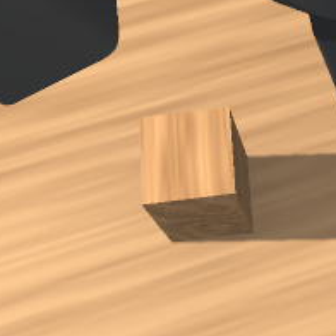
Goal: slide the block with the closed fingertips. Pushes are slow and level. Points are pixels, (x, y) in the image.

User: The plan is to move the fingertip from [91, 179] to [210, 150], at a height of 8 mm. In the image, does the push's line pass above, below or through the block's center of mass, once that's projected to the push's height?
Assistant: Above it

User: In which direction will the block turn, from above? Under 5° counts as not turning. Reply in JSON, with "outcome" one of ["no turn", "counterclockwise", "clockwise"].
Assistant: {"outcome": "clockwise"}
